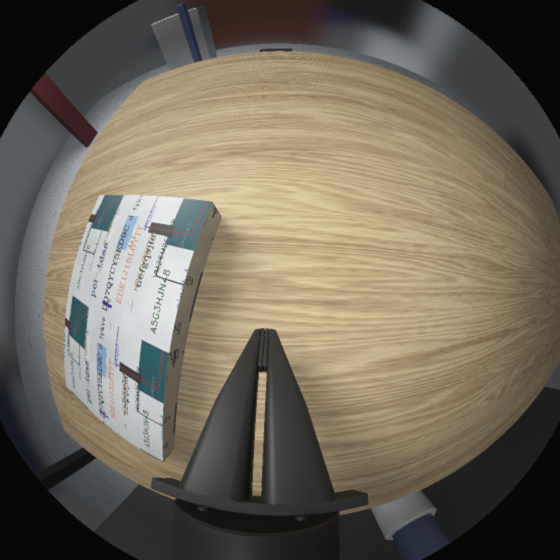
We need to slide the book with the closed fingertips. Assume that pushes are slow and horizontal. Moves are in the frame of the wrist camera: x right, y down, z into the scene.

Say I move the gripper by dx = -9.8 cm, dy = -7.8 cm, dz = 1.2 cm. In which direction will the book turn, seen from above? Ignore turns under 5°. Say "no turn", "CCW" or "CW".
CCW

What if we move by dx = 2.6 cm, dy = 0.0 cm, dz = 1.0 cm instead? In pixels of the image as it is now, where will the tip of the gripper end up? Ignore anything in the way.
(306, 327)

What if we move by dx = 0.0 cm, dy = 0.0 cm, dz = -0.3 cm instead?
(265, 333)
